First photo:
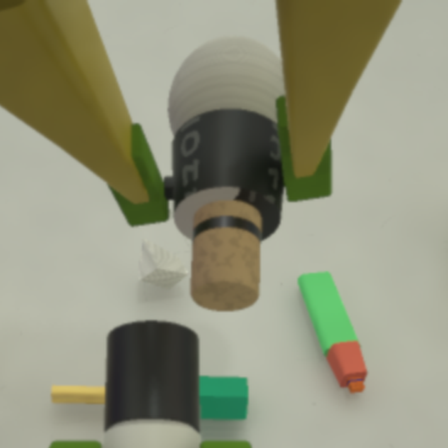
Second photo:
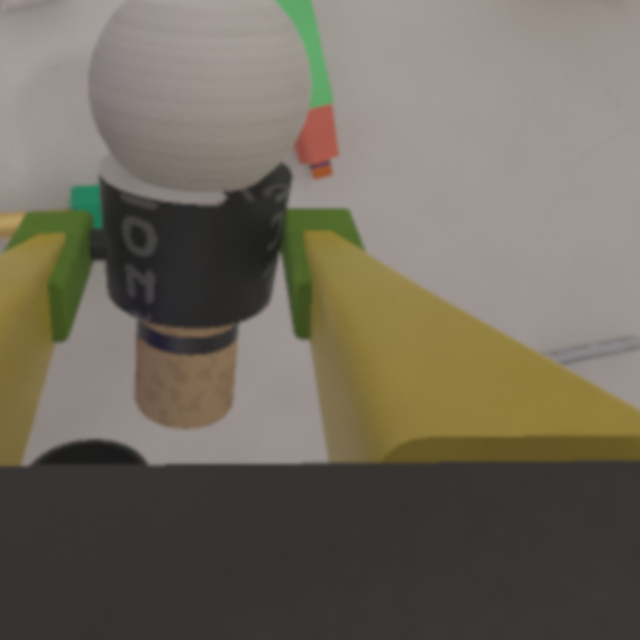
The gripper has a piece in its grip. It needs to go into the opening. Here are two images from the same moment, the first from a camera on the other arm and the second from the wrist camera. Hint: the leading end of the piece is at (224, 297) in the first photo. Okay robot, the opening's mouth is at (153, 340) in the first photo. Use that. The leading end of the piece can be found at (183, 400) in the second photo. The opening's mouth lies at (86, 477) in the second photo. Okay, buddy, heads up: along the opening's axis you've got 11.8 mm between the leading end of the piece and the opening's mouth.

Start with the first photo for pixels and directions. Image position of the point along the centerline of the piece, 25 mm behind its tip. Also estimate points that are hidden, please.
(227, 207)
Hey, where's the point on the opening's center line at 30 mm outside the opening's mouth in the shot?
(154, 228)
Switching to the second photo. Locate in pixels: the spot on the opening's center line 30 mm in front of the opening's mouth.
(78, 319)
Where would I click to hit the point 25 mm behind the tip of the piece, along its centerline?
(190, 267)
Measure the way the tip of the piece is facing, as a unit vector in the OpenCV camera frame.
[-0.05, 0.95, 0.32]
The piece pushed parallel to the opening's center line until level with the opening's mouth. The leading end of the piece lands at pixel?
(184, 459)
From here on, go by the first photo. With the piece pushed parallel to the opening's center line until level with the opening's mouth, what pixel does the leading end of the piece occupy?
(225, 342)
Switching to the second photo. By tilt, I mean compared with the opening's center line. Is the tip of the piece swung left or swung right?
It's swung left.
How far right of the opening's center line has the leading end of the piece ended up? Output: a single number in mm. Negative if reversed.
16.8
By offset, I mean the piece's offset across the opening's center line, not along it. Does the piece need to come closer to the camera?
Yes.
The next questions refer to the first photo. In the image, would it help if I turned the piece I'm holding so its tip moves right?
Yes
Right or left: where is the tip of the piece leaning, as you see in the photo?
left
